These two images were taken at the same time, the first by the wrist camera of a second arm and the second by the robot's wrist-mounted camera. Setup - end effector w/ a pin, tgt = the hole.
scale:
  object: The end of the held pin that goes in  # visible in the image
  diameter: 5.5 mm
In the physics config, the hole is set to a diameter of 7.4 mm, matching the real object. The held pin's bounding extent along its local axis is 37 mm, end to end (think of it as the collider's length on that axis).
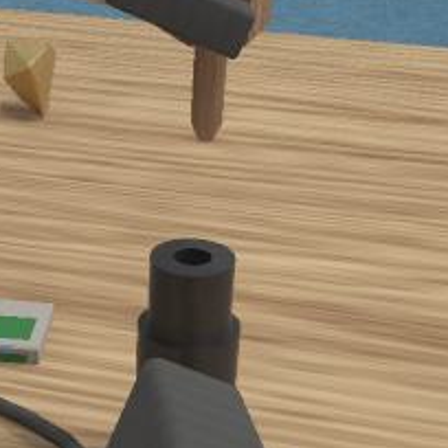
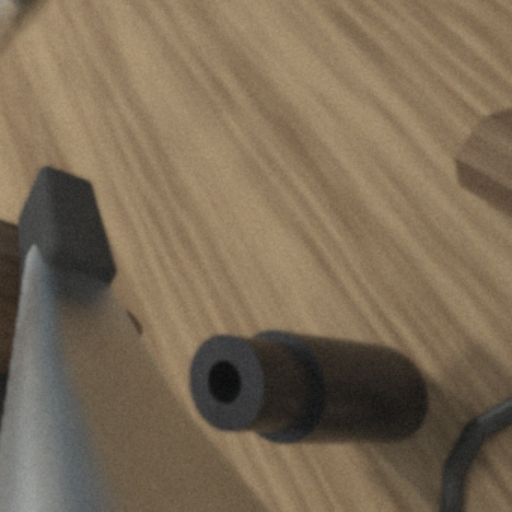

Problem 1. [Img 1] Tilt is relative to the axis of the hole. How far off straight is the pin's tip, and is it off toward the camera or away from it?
7°, away from the camera
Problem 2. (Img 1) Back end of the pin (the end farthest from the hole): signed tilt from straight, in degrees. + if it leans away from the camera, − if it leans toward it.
-7°
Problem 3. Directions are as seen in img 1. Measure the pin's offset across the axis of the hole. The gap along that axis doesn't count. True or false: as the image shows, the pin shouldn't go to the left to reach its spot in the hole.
False
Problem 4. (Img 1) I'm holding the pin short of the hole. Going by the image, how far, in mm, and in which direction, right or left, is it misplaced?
1.1 mm, right
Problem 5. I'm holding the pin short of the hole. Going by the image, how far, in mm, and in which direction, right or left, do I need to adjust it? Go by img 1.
1.1 mm, left
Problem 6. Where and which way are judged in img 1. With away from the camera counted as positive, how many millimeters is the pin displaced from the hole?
-8.4 mm
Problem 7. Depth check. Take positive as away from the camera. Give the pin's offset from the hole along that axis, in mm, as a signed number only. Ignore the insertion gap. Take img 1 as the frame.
-8.4
